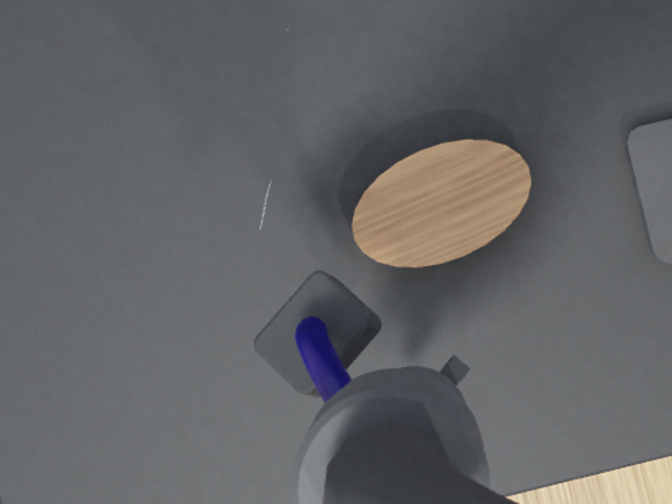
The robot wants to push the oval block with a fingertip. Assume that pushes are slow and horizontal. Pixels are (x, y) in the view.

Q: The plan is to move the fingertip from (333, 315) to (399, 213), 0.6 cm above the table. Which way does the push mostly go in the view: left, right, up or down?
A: up

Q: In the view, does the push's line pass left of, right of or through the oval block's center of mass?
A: Left of it

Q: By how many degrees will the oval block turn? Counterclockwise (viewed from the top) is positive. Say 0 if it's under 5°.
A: -15
